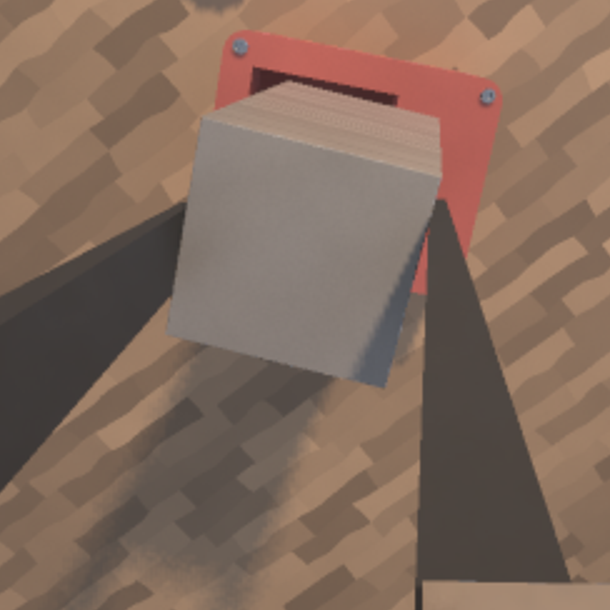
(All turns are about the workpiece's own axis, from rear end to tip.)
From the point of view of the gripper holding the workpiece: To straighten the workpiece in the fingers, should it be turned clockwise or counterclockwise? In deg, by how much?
16° counterclockwise
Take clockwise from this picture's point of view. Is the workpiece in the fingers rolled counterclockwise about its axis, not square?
No
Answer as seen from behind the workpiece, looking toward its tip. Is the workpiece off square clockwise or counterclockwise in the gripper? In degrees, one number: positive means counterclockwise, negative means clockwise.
-16
